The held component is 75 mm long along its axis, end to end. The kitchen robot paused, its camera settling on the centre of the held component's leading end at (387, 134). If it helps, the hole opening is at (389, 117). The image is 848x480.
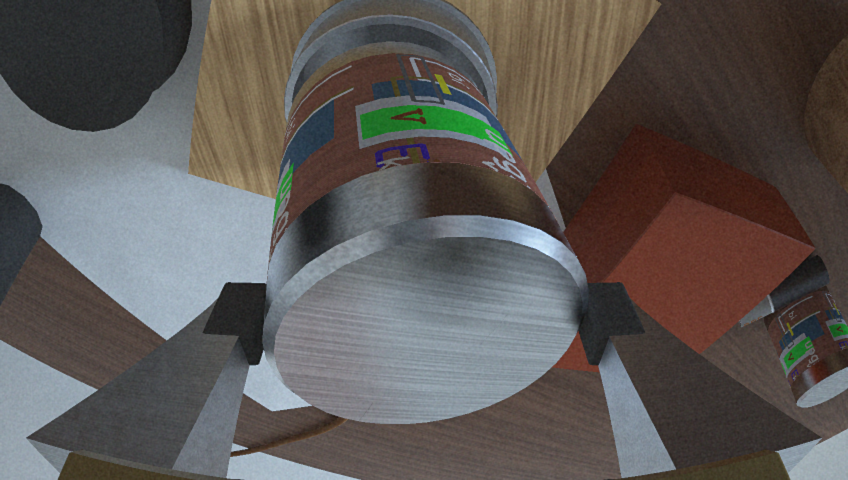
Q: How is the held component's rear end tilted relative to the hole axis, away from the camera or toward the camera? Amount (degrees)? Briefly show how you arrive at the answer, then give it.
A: If it were straight, the held component would be seen about 34° from end-on
It's seen about 30° from end-on
Its rear end leans 34 - 30 = 4° toward the camera, so its leading end points away from the camera
=> Toward, 4°
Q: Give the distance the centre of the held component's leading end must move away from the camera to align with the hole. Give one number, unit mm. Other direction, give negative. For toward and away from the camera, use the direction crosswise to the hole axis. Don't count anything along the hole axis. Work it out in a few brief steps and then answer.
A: Leading end at (387, 134), hole at (389, 117)
Gap along the axis ≈ 9.5 mm
Pushed straight in, it lands at (389, 117)
Its miss has a component of 0.7 px away from the camera
Scale that way ≈ 2.78 px/mm
Offset = 0.7 / 2.78 = 0.3 mm
=> -0.3
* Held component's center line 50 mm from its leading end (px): (412, 255)
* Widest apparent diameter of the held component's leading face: 186 px
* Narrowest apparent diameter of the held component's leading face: 160 px
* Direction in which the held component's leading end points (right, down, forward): [-0.16, -0.67, 0.73]
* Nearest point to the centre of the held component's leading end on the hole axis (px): (387, 134)
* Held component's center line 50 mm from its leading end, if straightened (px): (374, 268)
